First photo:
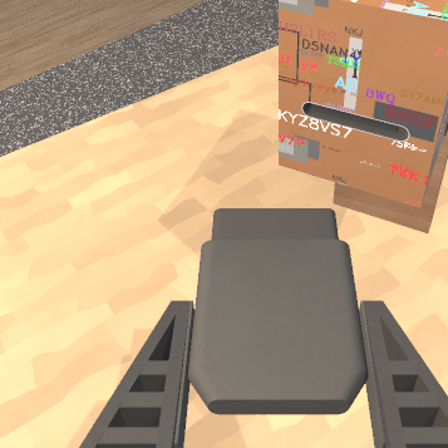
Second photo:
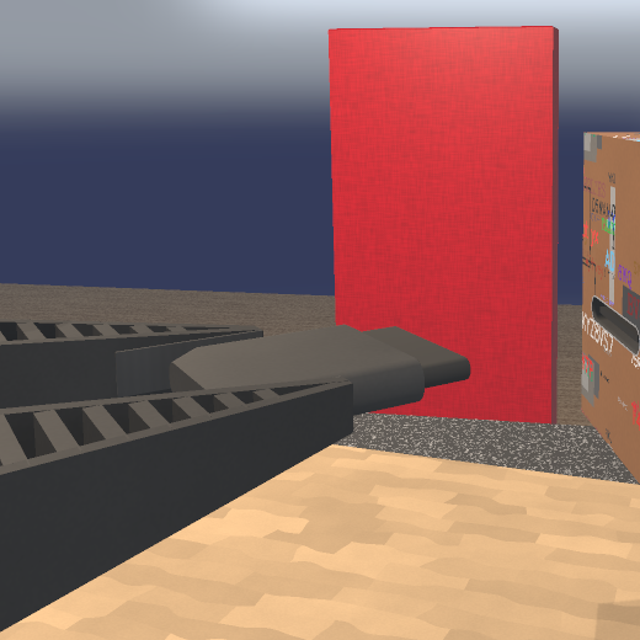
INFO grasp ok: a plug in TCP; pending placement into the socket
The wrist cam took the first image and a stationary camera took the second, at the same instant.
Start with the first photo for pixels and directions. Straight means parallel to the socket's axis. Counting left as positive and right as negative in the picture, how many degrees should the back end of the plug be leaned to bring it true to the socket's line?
23°
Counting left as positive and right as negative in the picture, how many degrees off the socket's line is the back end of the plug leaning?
-23°
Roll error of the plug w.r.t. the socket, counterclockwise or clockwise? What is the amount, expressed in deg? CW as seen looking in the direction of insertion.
clockwise, 1°
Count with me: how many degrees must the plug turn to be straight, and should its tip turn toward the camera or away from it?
8 degrees, toward the camera.
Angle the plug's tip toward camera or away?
toward
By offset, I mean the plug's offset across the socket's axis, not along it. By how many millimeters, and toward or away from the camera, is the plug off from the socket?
9.1 mm away from the camera.
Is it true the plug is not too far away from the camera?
No
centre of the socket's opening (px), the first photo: (353, 121)
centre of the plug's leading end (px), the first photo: (274, 213)
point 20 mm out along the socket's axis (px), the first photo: (331, 163)
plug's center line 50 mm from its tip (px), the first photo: (278, 405)
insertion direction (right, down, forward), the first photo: [0.42, -0.57, 0.71]
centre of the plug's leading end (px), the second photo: (429, 351)
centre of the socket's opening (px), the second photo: (613, 323)
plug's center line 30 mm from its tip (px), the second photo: (296, 375)
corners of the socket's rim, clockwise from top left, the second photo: (592, 294), (639, 330), (638, 357), (592, 318)
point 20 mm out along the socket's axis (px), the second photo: (520, 328)
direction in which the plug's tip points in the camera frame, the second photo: [0.81, -0.07, 0.58]
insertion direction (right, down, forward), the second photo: [0.98, -0.03, 0.19]
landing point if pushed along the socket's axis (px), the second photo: (600, 342)
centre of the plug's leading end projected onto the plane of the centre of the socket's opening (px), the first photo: (323, 129)
